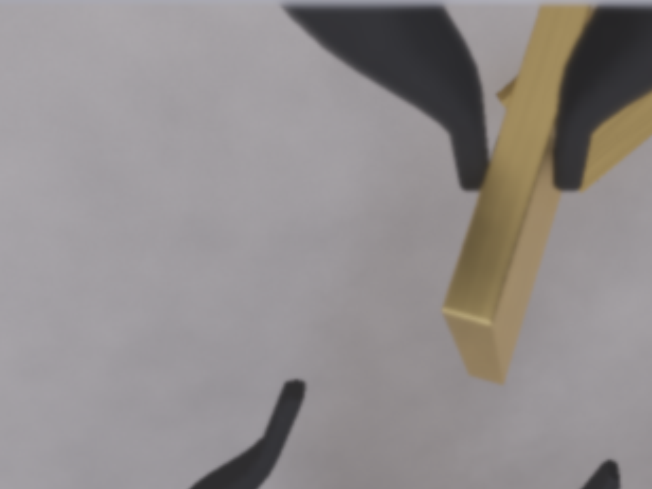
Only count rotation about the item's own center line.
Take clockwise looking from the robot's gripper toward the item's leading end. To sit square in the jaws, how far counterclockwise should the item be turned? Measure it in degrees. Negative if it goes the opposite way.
+16.5
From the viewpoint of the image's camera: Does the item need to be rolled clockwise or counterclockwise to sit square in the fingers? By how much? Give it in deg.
Counterclockwise, 16.5°
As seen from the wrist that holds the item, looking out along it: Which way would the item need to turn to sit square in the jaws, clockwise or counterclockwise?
Counterclockwise
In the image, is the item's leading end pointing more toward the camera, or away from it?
Away
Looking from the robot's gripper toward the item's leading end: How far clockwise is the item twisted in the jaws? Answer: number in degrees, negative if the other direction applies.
+16.5
